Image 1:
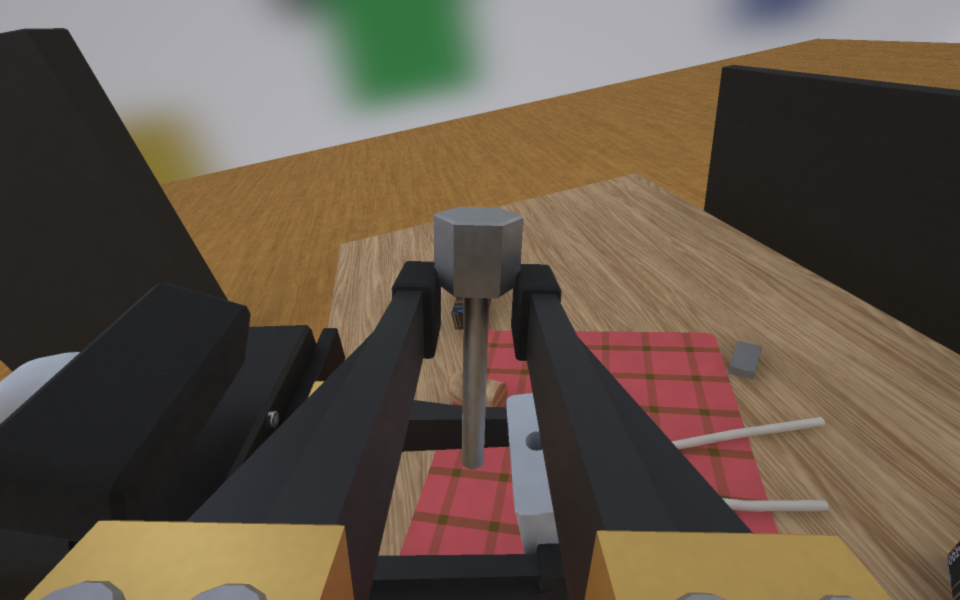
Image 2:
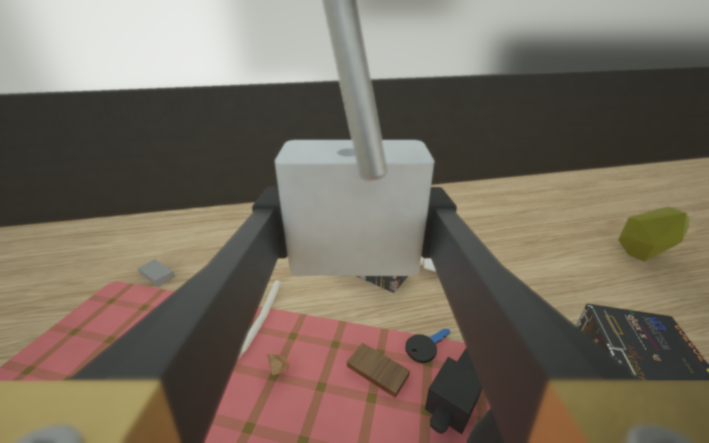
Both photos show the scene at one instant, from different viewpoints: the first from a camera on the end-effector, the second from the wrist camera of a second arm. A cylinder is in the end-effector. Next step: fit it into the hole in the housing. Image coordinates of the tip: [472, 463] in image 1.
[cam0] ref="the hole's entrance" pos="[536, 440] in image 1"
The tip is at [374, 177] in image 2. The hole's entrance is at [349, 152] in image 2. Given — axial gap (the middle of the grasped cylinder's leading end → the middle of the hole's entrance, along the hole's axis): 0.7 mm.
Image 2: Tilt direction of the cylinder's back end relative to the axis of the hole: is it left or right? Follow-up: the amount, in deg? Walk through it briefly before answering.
Tip at [374, 177]
20 mm back along its center line: [351, 63]
If it were straight, that would be at [378, 59]
The difference has a component of 26.5 px left
At about 6.16 px/mm, that's 26.5 / 6.16 = 4.3 mm
Its back end leans asin(4.3 / 20) = 12° that way, so its tip points right
So: 12° left

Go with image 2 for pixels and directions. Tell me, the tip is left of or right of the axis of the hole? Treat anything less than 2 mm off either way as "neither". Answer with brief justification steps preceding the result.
Tip at [374, 177], hole at [349, 152]
Gap along the axis ≈ 0.7 mm
Pushed straight in, it lands at [374, 181]
Its miss has a component of 24.9 px right
Scale that way ≈ 4.73 px/mm
Offset = 24.9 / 4.73 = 5.3 mm
So: Right

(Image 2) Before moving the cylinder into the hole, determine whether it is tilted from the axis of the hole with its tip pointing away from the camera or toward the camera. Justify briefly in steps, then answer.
If it were straight, the cylinder would be seen about 67° from end-on
It's seen about 77° from end-on
Its back end leans 77 - 67 = 10° away from the camera, so its tip points toward the camera
So: Toward

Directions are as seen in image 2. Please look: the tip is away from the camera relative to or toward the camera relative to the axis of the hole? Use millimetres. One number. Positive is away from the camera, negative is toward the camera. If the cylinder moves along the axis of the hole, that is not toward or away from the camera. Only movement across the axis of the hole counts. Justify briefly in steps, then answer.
Image 2: tip at [374, 177], hole at [349, 152]
Image 1: tip at [472, 463], hole at [536, 440]
Let g be the gap along the axis, d the offset away from image 2's camera, and s the offset to the right in image 2
s ≈ 5.3 mm
In image 2 it looks -4.7 mm out along the axis: 0.94 g + 0.33 d - 0.01 s = -4.7
In image 1 it looks -16.3 mm across the axis (right is positive): 1.0 d - 0.02 s = -16.3
Solving: g = 0.7 mm, d = -16.2 mm
So: -16.2

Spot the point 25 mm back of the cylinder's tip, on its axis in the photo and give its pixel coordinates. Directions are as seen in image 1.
[474, 375]

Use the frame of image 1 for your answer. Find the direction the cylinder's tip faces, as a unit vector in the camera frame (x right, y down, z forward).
[-0.03, 0.92, 0.38]

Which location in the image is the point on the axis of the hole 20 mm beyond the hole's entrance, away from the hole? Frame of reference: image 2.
[348, 56]

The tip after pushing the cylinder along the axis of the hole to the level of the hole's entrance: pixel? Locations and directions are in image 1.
[473, 465]

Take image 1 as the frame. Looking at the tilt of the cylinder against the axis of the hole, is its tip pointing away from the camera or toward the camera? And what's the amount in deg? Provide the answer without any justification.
11° toward
